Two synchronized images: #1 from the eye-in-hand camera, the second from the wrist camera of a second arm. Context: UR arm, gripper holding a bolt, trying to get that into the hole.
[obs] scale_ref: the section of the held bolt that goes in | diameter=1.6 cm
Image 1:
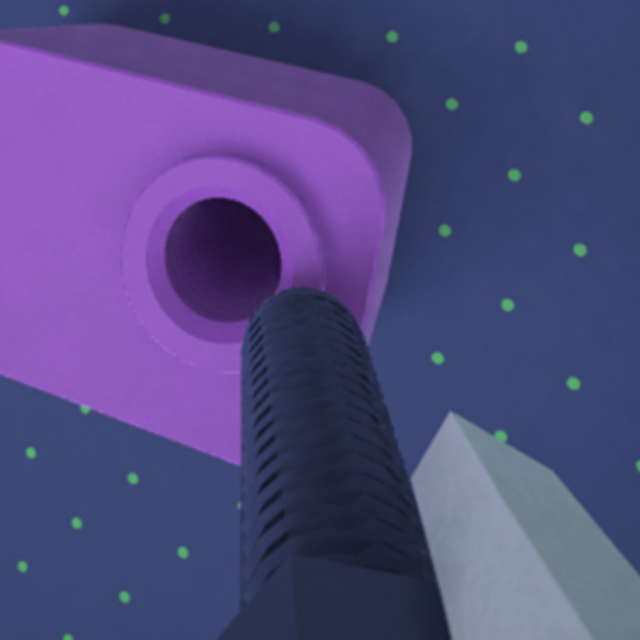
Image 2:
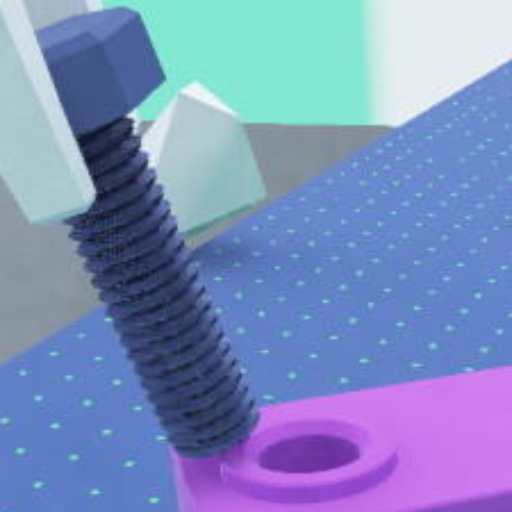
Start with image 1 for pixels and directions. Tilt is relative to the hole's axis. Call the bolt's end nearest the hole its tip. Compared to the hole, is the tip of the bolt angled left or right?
Left.
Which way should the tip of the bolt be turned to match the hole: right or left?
Right
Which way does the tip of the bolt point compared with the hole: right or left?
Left
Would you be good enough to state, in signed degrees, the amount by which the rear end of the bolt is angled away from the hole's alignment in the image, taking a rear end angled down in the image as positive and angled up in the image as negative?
+3°
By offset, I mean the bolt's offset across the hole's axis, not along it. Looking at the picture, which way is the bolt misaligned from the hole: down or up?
Down
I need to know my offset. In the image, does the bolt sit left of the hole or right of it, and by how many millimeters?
Right of it, 12 mm
